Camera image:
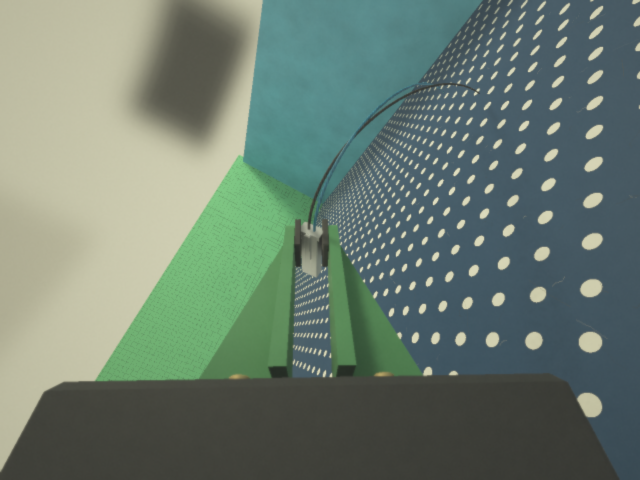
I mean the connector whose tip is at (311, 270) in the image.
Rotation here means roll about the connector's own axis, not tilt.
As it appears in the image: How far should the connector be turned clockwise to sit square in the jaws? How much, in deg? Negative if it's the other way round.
-29
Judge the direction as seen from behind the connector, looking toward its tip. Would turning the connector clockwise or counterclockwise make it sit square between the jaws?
Counterclockwise
